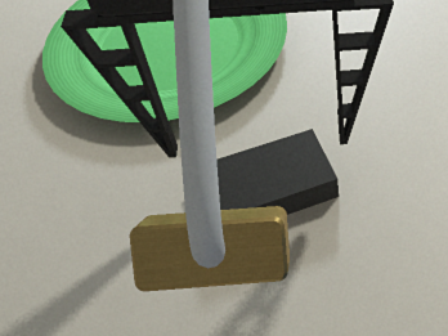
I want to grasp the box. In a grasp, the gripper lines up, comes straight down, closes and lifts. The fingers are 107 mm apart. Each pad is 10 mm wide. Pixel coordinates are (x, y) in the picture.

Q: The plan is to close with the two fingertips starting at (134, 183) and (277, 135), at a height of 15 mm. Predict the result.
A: The fingers miss it, and close on air.
